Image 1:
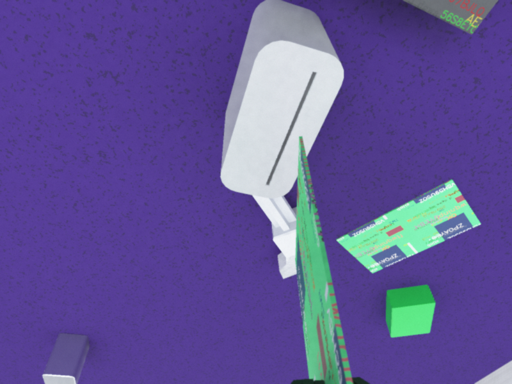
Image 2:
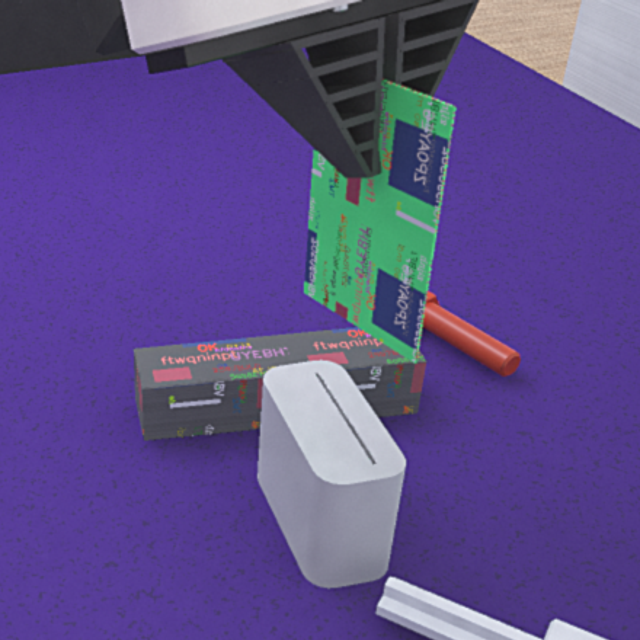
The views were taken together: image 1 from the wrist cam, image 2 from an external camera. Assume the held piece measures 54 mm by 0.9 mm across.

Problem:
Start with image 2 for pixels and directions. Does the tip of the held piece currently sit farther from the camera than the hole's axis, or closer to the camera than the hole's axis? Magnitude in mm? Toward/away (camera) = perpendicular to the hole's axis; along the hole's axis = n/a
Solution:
1 mm closer
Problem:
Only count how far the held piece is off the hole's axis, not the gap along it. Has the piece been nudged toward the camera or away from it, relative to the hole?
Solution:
Toward it
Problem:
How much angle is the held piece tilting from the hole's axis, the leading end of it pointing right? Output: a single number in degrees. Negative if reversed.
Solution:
0.6
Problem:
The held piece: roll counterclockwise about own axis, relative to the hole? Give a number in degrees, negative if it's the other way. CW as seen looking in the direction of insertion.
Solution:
19.7
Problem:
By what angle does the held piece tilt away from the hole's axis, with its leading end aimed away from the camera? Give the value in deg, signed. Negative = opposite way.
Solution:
-0.2
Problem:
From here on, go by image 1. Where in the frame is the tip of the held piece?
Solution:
(298, 207)
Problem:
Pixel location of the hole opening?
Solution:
(288, 135)
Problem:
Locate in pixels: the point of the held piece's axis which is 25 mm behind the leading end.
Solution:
(307, 271)
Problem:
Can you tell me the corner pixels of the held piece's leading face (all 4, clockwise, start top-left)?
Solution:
(298, 140), (302, 140), (297, 258), (295, 258)
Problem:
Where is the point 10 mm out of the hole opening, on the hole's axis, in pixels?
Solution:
(290, 149)
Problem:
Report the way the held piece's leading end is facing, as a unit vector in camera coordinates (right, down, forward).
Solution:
[-0.02, -0.66, 0.75]
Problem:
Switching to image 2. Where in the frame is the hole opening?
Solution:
(343, 415)
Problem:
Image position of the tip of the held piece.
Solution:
(356, 325)
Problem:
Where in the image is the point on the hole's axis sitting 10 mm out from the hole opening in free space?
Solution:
(346, 393)
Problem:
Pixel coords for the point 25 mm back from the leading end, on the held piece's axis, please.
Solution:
(363, 262)
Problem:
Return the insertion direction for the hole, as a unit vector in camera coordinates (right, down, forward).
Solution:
[0.06, 0.82, 0.58]
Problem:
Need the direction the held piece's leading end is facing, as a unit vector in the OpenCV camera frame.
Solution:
[0.07, 0.82, 0.57]
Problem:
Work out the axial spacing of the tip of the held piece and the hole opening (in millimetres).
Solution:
40
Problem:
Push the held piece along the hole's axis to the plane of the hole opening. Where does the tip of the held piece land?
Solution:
(345, 417)
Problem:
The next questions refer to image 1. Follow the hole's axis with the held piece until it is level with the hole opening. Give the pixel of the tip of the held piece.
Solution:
(287, 138)
